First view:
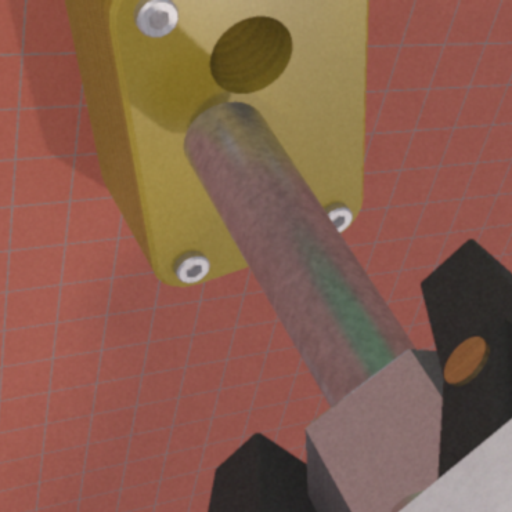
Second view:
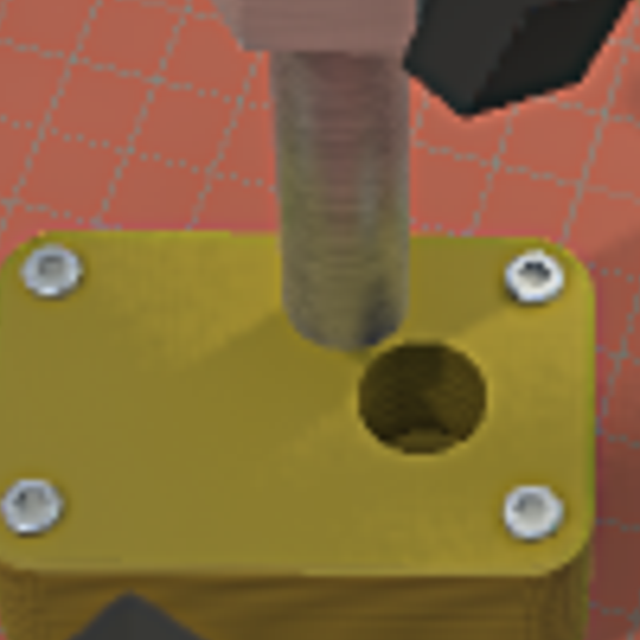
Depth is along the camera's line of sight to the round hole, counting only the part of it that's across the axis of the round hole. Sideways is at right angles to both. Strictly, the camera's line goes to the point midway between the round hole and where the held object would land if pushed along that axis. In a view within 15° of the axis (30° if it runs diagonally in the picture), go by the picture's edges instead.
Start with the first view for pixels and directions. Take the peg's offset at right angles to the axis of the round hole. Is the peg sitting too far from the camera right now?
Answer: Yes
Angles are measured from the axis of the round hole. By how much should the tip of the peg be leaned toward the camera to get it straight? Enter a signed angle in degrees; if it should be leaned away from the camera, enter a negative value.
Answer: 2°
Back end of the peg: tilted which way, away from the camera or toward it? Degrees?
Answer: Toward the camera, 2°
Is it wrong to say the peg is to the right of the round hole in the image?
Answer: Yes
